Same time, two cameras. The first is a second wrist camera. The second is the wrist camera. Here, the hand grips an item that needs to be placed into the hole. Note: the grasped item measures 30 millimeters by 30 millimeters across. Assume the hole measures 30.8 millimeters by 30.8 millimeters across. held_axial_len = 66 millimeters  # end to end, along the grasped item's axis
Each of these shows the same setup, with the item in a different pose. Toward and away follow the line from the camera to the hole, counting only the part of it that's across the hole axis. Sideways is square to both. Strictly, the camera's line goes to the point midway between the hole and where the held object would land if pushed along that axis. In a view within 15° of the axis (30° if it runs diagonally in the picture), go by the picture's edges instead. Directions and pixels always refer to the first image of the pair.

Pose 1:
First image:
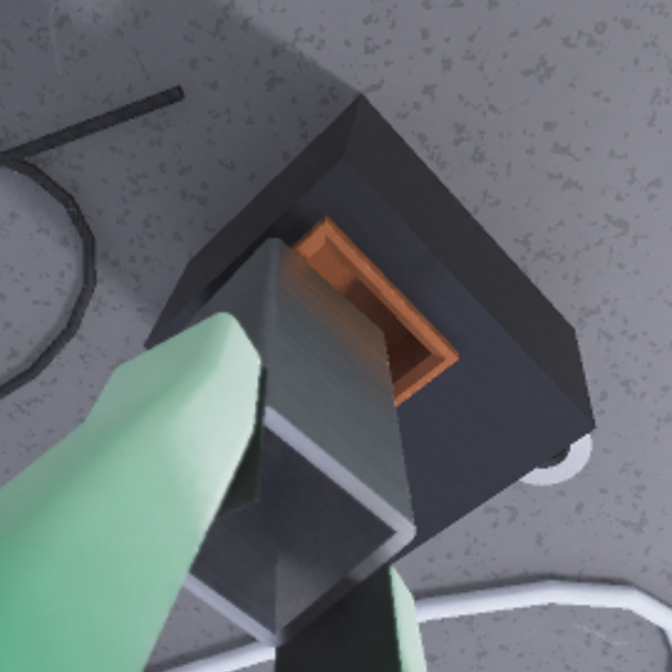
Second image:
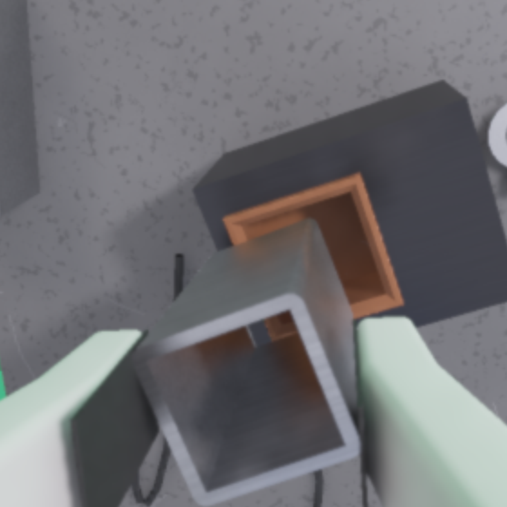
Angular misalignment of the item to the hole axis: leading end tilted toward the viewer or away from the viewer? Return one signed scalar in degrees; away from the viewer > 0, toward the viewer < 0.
3.7
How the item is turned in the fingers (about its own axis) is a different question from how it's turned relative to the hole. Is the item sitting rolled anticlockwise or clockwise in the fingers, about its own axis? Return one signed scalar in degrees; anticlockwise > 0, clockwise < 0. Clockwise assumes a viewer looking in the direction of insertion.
17.6
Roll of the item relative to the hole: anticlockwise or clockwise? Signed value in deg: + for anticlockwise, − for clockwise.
2.3
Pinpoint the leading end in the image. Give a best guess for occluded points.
[278, 340]
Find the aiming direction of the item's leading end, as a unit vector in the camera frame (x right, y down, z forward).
[0.02, -0.53, 0.85]
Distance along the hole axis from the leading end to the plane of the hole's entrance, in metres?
0.007 m

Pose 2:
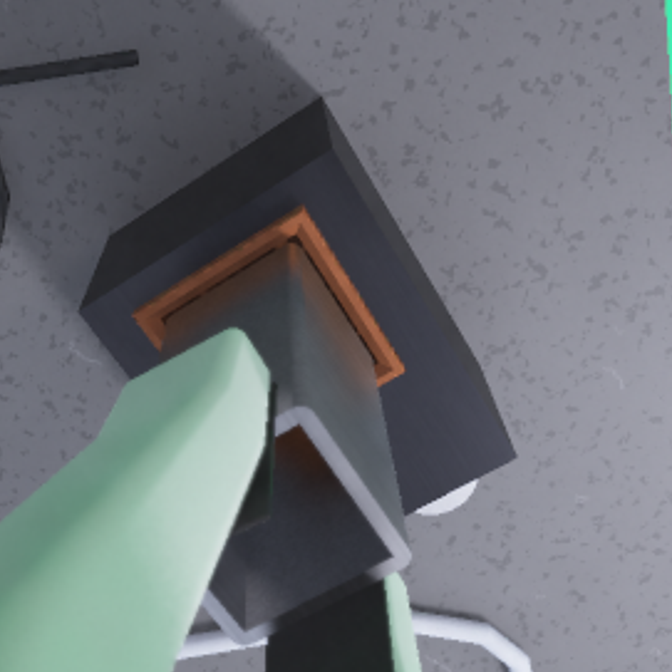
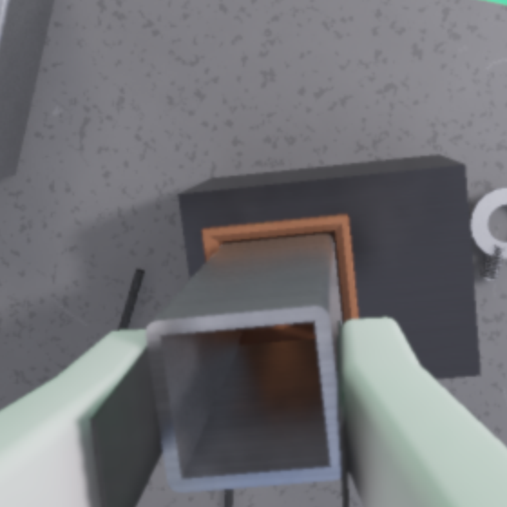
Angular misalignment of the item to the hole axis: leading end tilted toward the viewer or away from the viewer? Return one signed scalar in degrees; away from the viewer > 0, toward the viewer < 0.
0.0
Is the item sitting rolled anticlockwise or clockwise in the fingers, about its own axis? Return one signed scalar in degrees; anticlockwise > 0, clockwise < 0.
2.6
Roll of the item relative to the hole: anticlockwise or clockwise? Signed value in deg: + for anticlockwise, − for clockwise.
0.0
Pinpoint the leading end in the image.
[270, 344]
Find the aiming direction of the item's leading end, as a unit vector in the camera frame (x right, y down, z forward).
[-0.01, -0.52, 0.86]
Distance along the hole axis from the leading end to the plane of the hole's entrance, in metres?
0.000 m

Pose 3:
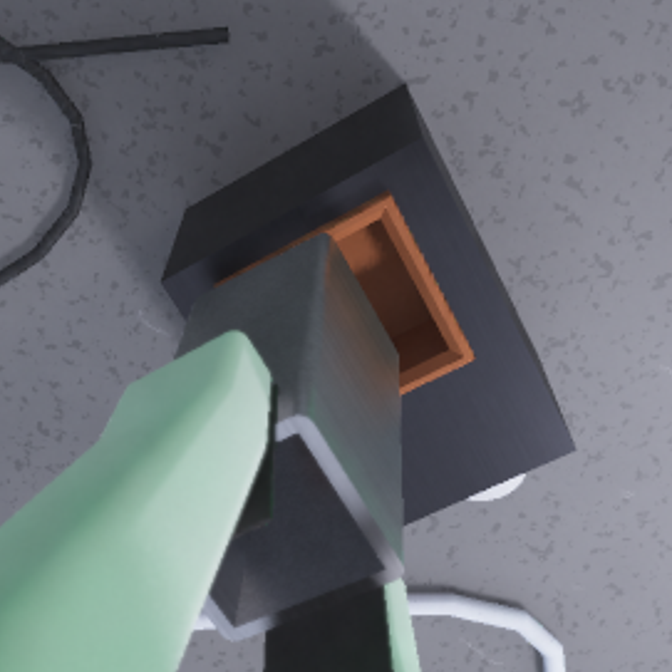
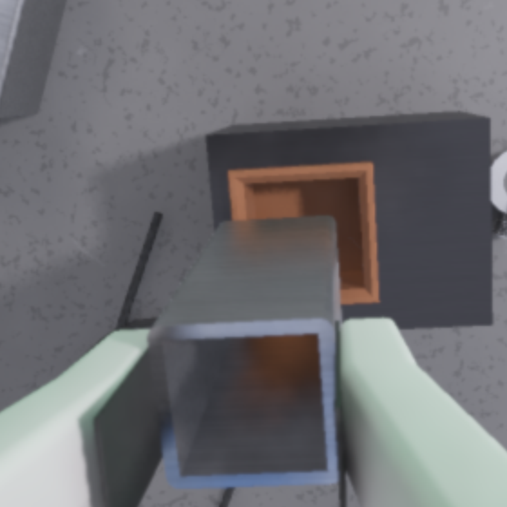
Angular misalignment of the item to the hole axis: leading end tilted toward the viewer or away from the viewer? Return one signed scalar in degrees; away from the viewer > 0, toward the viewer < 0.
-1.4
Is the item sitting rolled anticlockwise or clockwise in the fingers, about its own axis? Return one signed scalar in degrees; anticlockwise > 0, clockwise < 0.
0.0
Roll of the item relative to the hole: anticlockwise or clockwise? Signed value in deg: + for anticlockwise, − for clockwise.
0.0
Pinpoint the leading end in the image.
[296, 331]
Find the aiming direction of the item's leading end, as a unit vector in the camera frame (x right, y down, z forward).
[0.08, -0.56, 0.83]
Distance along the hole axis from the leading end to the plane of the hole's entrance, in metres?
0.007 m

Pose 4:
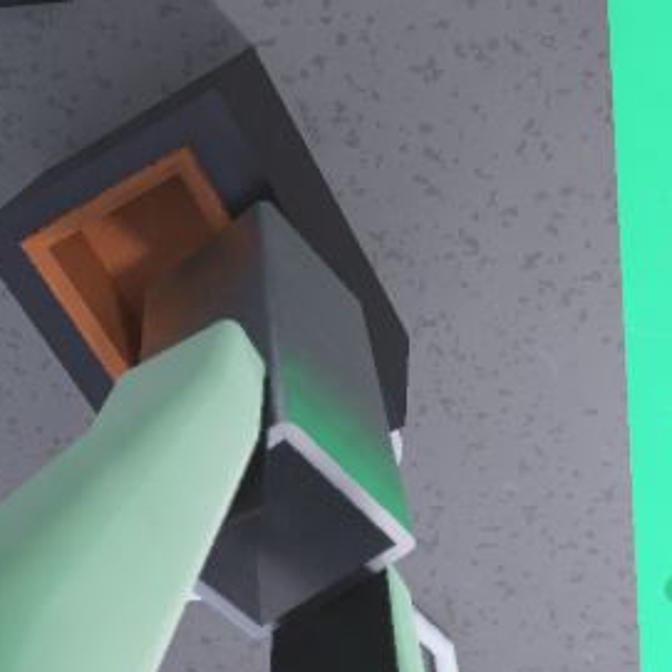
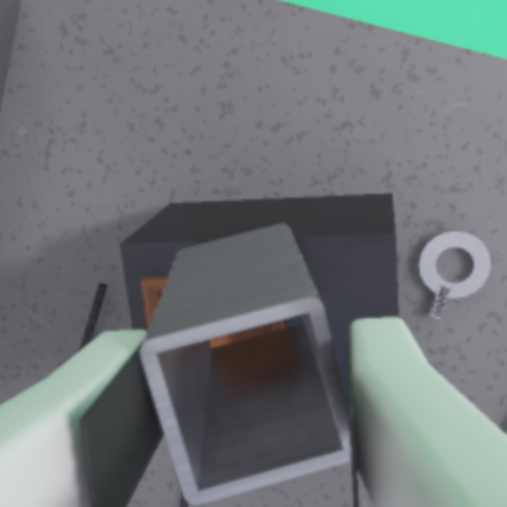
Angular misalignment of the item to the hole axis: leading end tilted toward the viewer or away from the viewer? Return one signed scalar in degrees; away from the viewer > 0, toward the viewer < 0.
-2.9
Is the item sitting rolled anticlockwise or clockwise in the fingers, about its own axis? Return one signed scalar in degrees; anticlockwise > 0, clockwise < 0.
9.7
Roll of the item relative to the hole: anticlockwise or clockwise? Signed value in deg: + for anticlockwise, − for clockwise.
9.4
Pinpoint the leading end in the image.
[254, 302]
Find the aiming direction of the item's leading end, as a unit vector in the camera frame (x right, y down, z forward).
[-0.06, -0.64, 0.77]
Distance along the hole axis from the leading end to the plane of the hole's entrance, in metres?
0.005 m
